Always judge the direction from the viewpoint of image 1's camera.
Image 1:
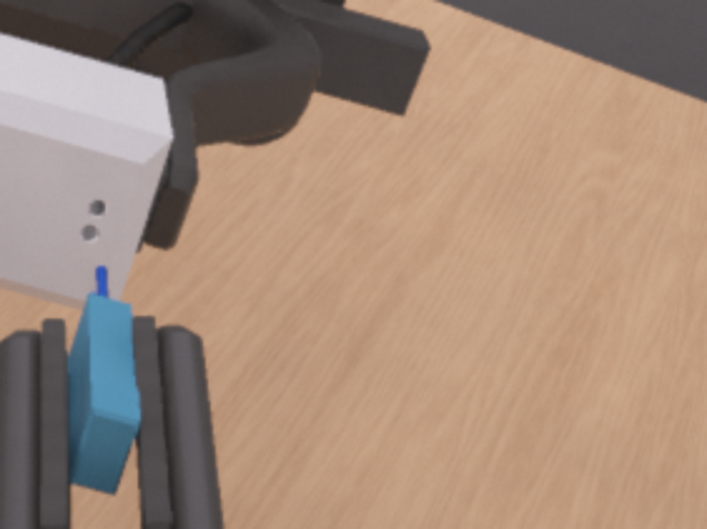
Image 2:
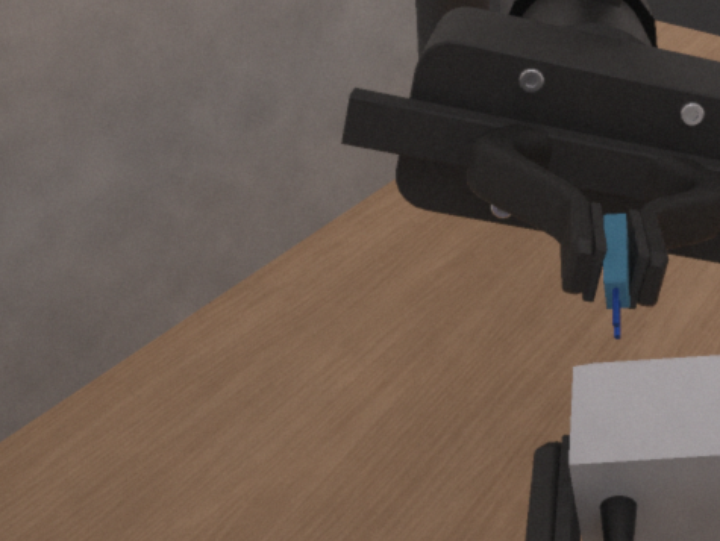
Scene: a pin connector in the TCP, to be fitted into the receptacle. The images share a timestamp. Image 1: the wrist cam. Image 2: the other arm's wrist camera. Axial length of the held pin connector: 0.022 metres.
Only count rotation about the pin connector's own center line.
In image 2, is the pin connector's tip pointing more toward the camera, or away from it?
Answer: Toward

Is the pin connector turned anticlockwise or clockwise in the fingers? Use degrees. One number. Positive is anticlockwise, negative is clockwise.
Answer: -19
